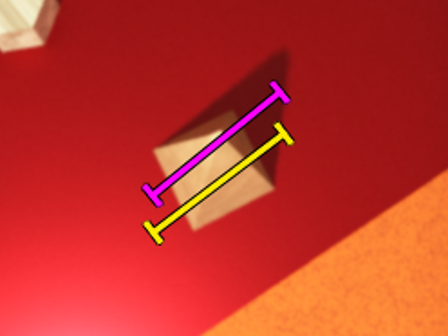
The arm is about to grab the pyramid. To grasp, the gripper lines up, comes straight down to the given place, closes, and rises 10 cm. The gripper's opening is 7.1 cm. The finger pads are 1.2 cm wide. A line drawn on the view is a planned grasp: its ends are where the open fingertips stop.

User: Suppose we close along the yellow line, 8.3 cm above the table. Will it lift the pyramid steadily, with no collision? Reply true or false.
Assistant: false
